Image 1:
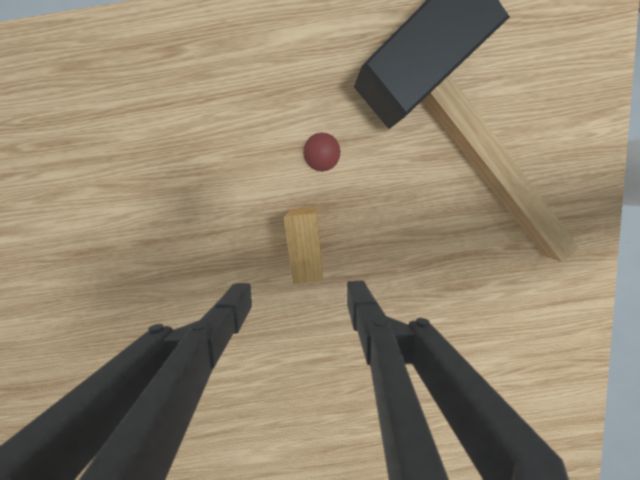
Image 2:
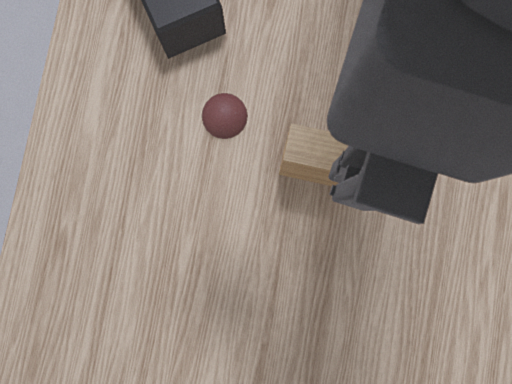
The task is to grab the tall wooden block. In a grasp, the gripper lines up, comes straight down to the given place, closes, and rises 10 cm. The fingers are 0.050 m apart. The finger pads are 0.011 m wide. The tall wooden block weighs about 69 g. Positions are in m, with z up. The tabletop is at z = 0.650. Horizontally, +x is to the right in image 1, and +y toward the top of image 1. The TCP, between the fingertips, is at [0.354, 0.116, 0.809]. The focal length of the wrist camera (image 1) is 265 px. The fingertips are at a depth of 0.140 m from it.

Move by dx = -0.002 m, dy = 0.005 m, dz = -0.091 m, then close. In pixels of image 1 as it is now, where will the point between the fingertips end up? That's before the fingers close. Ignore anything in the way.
[303, 245]

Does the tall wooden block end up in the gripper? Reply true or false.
true
